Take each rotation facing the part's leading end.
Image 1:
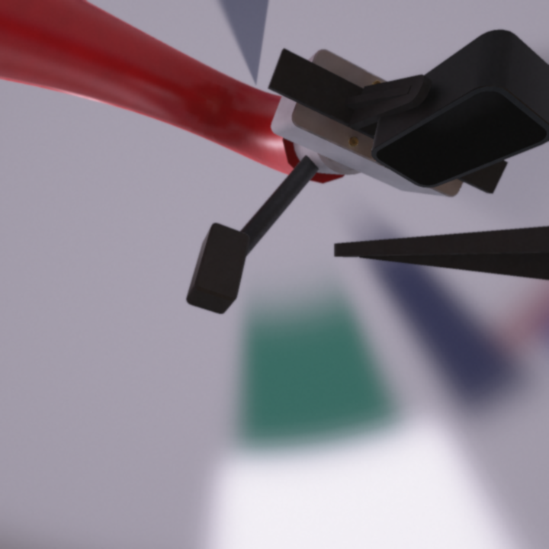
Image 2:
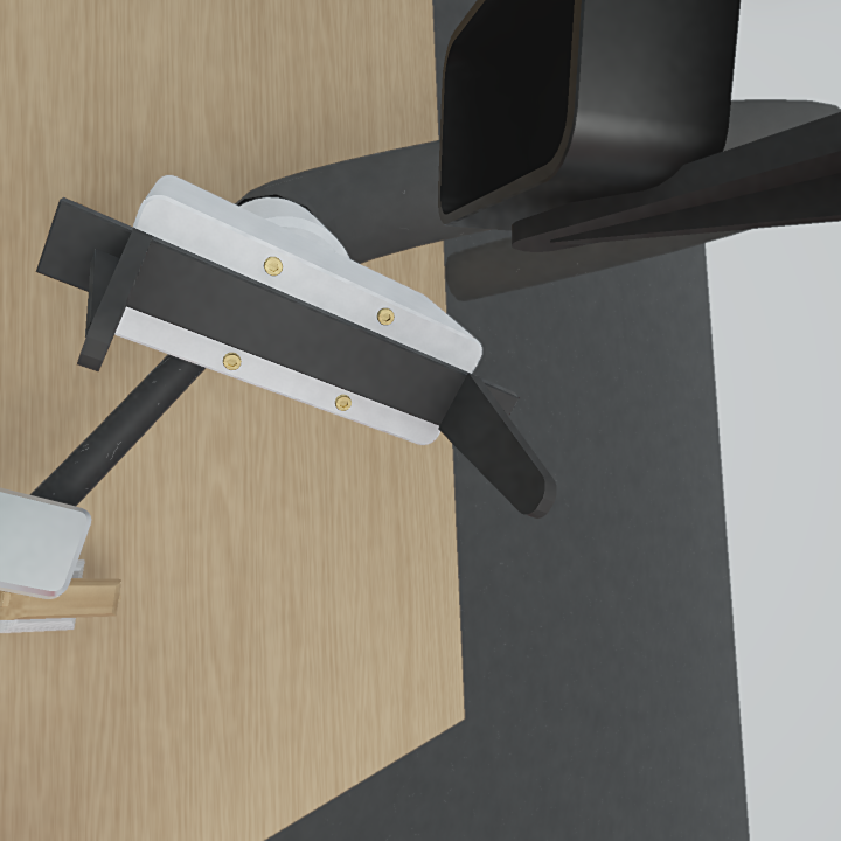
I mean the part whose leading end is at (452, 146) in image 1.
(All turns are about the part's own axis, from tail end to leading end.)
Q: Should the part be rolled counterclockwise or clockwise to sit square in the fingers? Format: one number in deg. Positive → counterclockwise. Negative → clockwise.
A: 8.5
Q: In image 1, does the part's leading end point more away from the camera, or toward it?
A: toward
